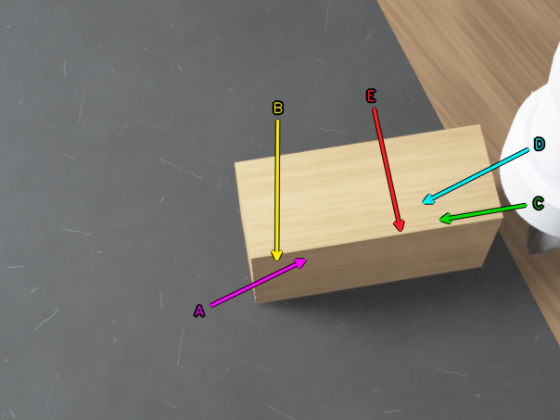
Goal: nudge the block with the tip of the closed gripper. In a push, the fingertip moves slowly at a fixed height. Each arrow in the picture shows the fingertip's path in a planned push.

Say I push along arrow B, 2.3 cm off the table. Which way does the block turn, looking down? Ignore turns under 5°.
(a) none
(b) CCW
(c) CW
b
